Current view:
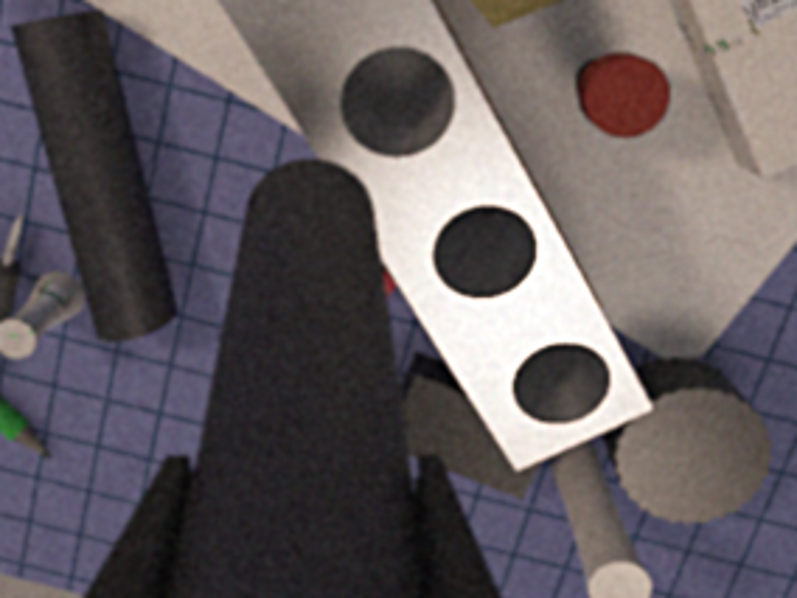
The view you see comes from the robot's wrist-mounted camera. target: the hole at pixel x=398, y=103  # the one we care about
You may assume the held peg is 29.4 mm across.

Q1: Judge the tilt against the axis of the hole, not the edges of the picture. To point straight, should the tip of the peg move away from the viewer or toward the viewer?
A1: away

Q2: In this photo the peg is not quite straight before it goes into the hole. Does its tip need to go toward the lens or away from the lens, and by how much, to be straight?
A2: Away from the lens, 3°

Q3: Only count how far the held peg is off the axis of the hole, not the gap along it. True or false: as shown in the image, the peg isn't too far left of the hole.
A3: False

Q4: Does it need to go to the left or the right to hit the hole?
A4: right

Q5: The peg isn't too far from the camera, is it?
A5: Yes, it is.

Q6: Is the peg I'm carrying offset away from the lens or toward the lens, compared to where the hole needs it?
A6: It's offset away from the lens.

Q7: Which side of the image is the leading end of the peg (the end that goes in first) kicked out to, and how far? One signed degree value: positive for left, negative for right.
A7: 2°

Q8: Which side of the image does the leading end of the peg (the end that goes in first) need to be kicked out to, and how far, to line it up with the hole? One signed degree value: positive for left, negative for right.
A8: -2°
